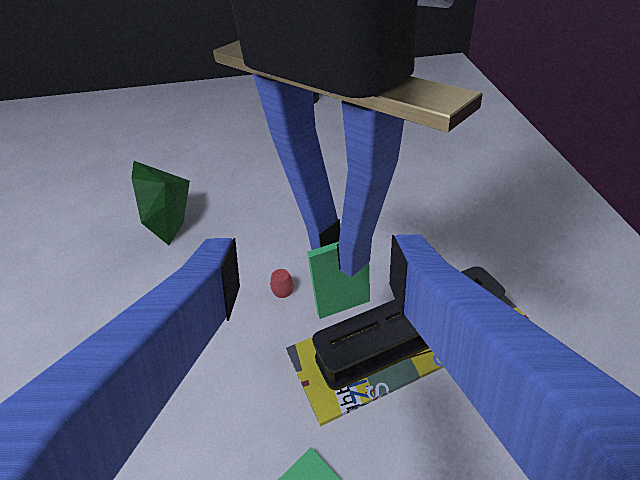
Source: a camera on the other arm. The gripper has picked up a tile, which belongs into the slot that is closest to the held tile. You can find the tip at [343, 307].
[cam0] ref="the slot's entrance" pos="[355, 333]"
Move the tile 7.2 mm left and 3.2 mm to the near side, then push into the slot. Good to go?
No. That move goes the wrong way. Roll the tile 4° counterclockwise, as seen from its top. Shift the tile 7.2 mm right and 3.2 mm to the near side. Then slide it straight in.

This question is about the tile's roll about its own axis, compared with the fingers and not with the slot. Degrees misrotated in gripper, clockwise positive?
+26°

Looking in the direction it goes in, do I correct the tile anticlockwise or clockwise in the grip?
anticlockwise
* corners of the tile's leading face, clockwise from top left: [317, 313], [367, 296], [370, 301], [319, 319]
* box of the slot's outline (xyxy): [329, 320, 381, 347]
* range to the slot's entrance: 29.9 cm
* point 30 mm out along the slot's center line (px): [354, 306]
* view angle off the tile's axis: 38°
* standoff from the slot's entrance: 25.4 mm
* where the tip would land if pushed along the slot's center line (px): [345, 330]
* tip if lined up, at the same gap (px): [354, 311]
